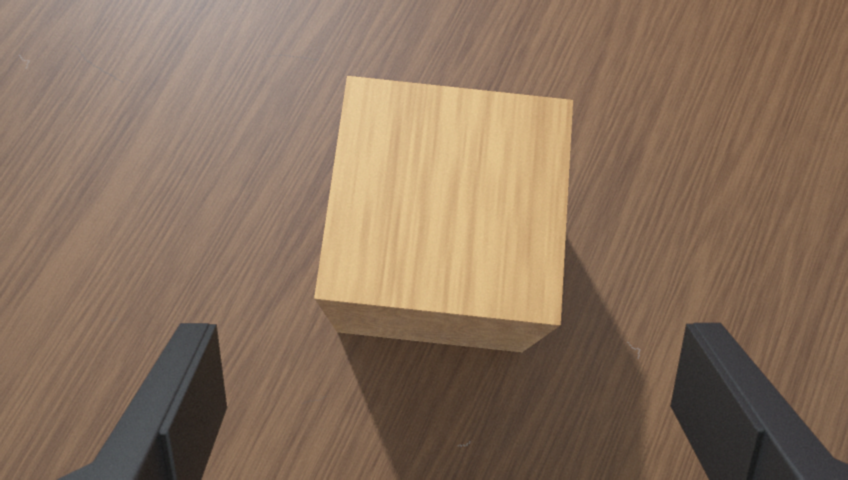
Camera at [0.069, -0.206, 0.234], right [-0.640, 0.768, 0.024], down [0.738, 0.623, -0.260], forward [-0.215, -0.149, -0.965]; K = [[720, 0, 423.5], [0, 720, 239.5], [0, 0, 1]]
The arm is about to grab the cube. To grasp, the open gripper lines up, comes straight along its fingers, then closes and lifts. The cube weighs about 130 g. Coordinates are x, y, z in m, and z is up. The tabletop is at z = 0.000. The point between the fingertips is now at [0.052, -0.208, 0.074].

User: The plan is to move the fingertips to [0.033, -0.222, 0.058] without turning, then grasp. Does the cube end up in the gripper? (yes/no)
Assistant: yes

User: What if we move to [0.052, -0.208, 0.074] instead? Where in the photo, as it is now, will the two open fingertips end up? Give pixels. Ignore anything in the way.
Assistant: [222, 367] and [676, 366]

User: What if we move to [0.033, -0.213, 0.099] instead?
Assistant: [240, 258] and [755, 259]
